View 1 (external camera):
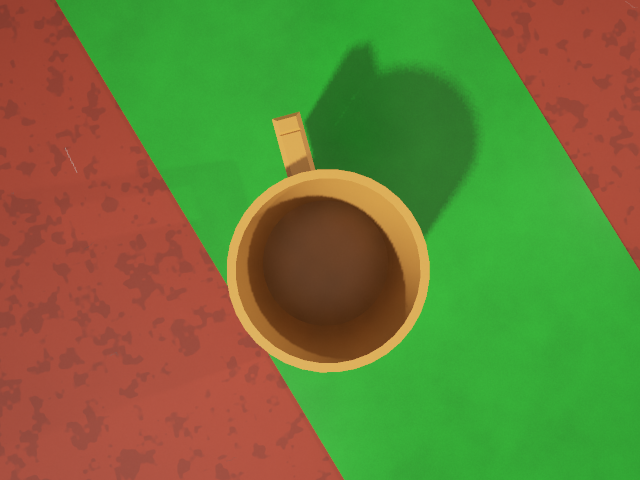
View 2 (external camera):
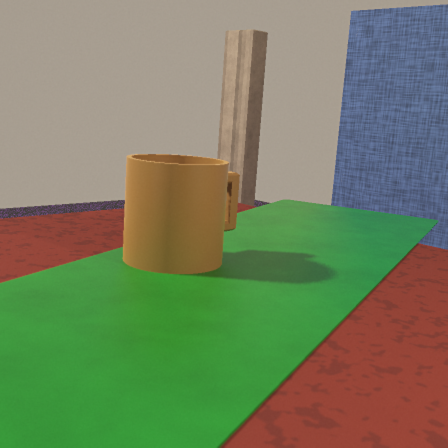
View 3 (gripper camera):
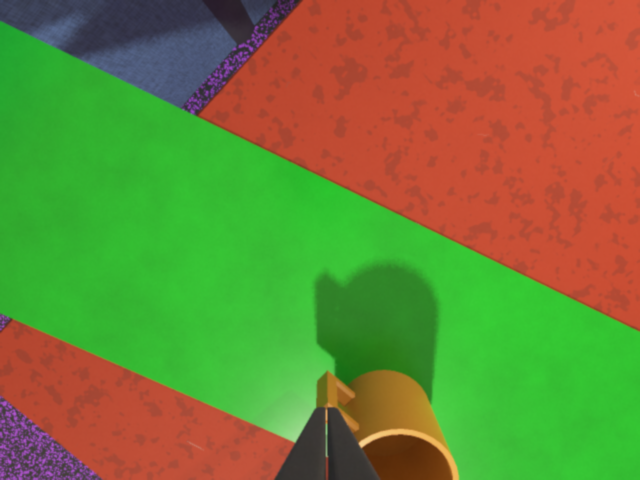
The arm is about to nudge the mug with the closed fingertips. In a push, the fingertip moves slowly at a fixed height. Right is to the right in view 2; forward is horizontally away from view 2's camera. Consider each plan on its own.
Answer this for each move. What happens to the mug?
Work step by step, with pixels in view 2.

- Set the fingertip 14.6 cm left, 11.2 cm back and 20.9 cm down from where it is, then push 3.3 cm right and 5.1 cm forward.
Center of mass: (180, 217)
Path: (165, 247) to (214, 234)
Looking along the push, its line passes 3.5 cm right of the center of mass.
Pushing on the right turns it counterclockwise.
Answer: It slides, and turns counterclockwise by about 30° (seen from above).

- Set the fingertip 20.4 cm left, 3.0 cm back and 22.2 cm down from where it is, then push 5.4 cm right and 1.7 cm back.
Center of mass: (180, 217)
Path: (102, 235) to (167, 244)
Looking along the push, its line passes 0.9 cm right of the center of mass.
Pushing on the right turns it counterclockwise.
Answer: It slides, and turns counterclockwise by about 20° (seen from above).

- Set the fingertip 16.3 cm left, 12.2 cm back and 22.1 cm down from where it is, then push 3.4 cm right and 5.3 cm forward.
Center of mass: (180, 217)
Path: (137, 266) to (192, 250)
Looking along the push, its line passes 2.6 cm right of the center of mass.
Pushing on the right turns it counterclockwise.
Answer: It slides, and turns counterclockwise by about 20° (seen from above).
